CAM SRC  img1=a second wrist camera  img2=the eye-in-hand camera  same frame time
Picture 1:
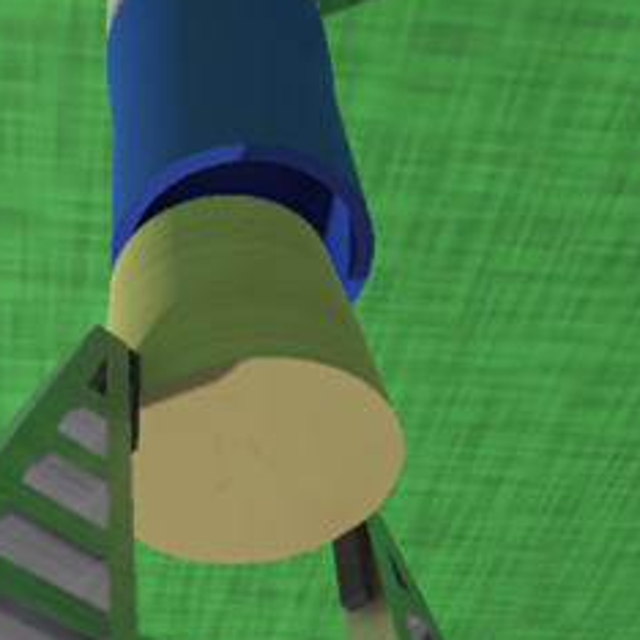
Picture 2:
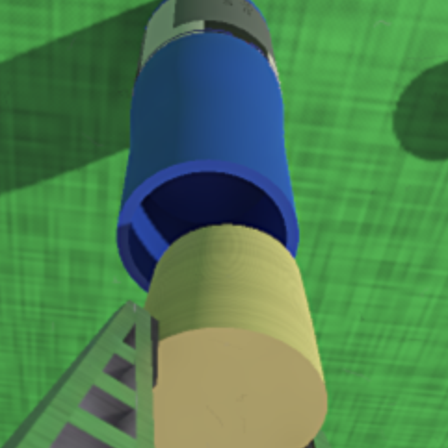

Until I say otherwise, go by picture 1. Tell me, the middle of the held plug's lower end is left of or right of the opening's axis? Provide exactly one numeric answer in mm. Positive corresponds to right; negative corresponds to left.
-4
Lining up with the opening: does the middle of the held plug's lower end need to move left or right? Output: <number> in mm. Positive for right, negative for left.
4
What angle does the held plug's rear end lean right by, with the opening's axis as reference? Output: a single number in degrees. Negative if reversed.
2
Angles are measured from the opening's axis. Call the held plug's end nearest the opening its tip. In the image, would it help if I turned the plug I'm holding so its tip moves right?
Yes
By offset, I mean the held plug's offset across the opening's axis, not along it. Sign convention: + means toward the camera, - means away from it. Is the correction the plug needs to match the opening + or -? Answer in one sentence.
The correction is -.
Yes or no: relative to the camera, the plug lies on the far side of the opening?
No
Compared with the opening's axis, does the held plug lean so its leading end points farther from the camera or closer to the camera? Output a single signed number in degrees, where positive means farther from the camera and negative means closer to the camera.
-1
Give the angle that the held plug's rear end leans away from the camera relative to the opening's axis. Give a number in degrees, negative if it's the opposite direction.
1
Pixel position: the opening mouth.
(242, 259)
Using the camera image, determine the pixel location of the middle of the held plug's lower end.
(220, 287)
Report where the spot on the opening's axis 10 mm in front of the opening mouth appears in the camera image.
(248, 301)
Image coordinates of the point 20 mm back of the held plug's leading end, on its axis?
(237, 387)
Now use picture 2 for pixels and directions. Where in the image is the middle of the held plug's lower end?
(226, 288)
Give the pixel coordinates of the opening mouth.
(207, 242)
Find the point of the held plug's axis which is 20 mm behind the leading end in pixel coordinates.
(224, 352)
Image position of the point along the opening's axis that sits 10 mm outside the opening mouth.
(207, 269)
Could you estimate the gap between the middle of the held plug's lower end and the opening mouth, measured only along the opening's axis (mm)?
11
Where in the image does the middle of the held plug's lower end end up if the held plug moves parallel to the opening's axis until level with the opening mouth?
(225, 256)
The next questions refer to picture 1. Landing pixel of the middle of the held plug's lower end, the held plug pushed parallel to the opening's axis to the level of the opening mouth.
(216, 240)
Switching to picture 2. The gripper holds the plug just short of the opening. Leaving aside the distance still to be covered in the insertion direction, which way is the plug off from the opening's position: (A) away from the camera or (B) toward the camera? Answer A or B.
A
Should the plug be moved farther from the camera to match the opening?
No
